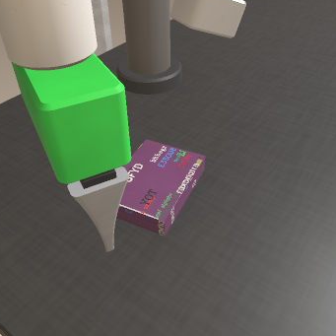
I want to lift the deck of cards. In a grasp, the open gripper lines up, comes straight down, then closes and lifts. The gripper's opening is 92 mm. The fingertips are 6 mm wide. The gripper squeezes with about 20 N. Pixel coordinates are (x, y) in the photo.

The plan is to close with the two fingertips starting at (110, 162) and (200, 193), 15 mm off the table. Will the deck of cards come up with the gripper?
Yes
